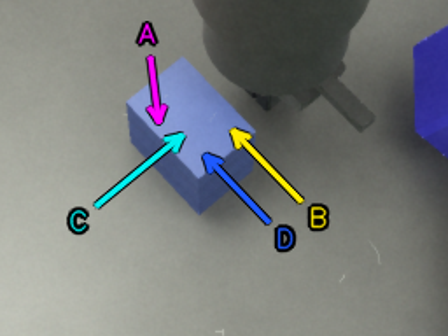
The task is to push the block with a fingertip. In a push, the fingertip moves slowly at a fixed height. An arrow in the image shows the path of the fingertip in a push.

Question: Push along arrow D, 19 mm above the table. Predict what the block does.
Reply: It slides along with almost no turn.
